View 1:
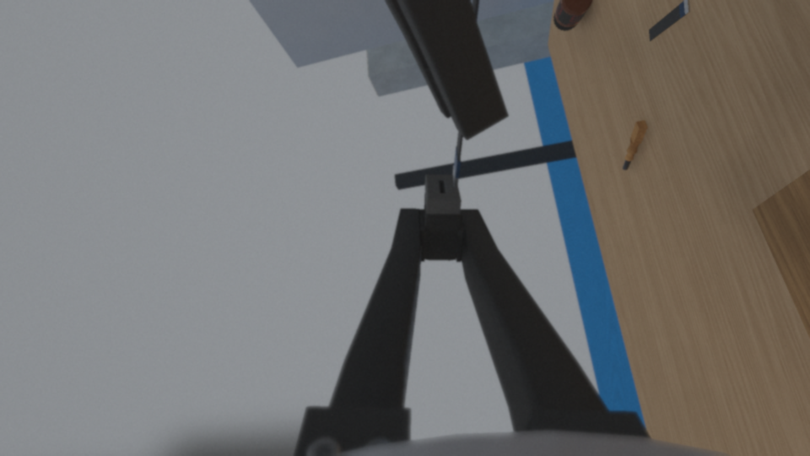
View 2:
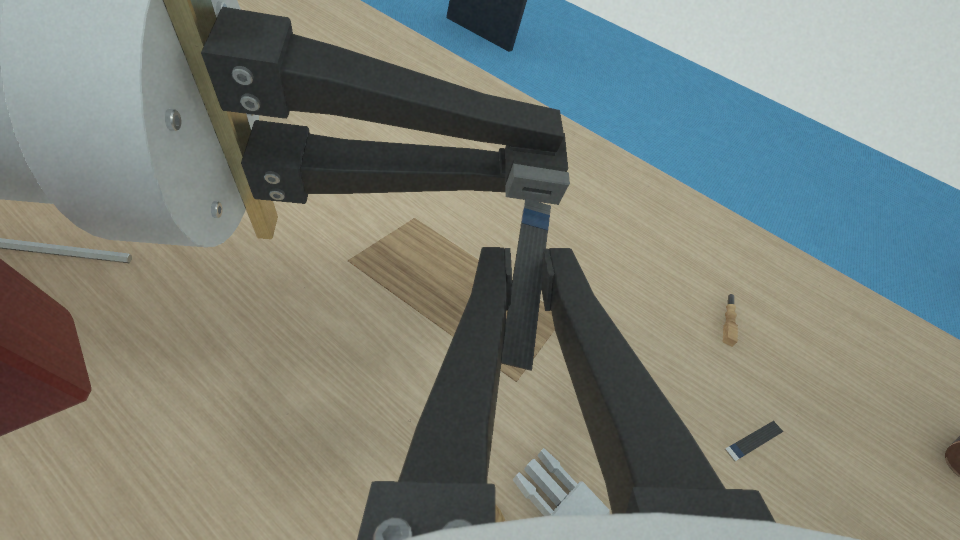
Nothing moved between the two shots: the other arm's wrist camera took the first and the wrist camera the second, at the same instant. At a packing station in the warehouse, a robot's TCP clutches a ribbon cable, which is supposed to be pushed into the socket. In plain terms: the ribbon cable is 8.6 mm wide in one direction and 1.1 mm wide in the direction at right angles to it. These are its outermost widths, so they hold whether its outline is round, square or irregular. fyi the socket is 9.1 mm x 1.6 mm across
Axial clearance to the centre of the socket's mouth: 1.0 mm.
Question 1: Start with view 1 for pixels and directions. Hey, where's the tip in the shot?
(455, 181)
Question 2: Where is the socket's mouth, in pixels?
(442, 186)
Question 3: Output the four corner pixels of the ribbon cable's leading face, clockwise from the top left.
(452, 173), (456, 174), (457, 189), (453, 189)
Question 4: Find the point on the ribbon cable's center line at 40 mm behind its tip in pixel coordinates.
(470, 46)
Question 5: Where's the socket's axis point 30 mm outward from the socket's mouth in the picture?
(448, 87)
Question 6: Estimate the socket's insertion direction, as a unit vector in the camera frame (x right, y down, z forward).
[-0.01, 0.83, 0.55]
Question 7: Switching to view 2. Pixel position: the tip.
(537, 202)
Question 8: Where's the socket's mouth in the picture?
(537, 191)
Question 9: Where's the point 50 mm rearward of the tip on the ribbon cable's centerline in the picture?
(518, 347)
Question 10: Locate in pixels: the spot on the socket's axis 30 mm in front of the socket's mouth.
(541, 274)
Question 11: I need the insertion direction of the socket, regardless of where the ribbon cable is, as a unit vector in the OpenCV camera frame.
[0.02, -0.86, 0.51]
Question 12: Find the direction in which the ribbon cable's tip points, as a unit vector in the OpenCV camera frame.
[0.16, -0.84, 0.52]
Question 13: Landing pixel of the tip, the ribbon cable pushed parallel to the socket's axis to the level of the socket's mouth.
(537, 200)
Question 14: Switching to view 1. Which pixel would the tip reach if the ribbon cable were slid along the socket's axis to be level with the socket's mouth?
(454, 184)
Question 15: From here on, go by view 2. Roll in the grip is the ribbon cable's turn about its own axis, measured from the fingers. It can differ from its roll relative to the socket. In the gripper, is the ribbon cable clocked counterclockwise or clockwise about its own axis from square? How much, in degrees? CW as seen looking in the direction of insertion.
clockwise, 14 degrees
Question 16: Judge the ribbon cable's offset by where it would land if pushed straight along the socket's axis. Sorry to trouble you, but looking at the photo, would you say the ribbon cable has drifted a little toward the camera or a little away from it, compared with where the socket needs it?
away
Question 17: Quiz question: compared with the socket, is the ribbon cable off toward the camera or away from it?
Away from it
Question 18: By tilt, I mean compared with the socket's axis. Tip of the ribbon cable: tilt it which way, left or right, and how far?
8° to the left
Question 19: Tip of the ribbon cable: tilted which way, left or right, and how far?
8° to the right
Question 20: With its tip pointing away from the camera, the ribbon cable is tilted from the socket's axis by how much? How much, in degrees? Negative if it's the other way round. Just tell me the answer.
2
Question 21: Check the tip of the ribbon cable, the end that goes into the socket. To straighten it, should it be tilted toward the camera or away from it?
Toward the camera
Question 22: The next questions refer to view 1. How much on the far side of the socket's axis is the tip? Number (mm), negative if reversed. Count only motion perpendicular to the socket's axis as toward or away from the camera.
1.9
